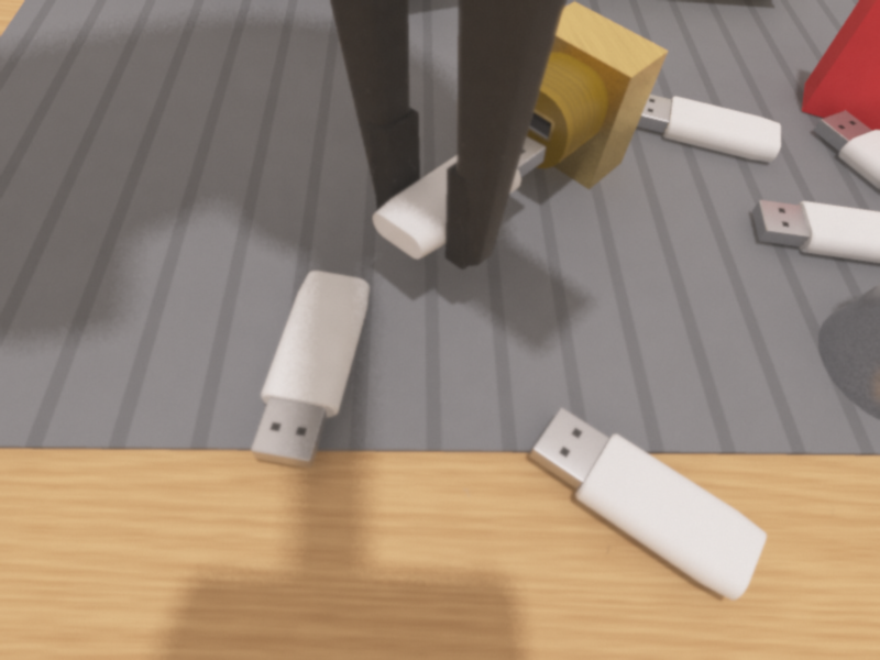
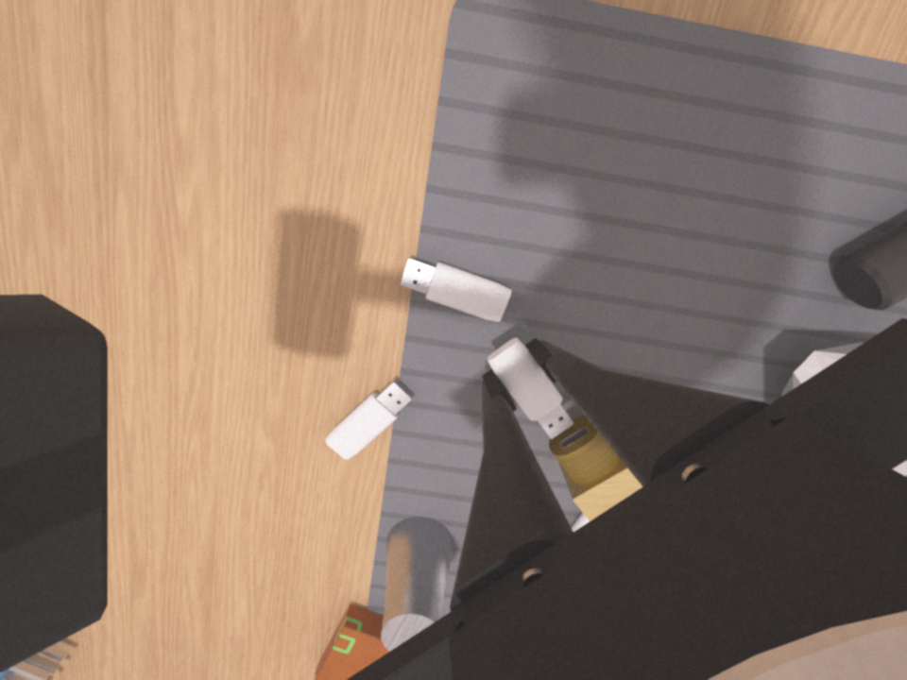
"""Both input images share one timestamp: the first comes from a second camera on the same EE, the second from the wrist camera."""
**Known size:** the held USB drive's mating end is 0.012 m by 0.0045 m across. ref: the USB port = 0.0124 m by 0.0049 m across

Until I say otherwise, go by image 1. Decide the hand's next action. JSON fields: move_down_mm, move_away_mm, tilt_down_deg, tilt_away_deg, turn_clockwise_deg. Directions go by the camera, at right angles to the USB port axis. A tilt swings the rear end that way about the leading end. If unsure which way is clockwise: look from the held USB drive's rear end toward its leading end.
{"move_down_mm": -4.3, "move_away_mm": -1.8, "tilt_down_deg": 0, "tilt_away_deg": 0, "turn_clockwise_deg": 5}
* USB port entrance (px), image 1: (530, 119)
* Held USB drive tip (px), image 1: (525, 143)
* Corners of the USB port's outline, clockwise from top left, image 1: (513, 99), (552, 123), (547, 139), (510, 115)
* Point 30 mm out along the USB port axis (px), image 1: (450, 174)
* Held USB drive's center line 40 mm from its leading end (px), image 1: (414, 223)
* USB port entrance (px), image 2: (573, 437)
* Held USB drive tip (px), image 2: (561, 429)
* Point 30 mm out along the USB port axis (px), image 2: (535, 385)
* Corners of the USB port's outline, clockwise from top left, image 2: (560, 442), (584, 427), (587, 433), (562, 448)
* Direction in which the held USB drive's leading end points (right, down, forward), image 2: [0.59, 0.77, 0.26]
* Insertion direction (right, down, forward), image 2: [0.59, 0.77, 0.26]
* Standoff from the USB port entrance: 4.1 mm
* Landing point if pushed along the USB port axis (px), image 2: (566, 436)
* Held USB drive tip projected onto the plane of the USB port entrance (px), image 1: (535, 136)
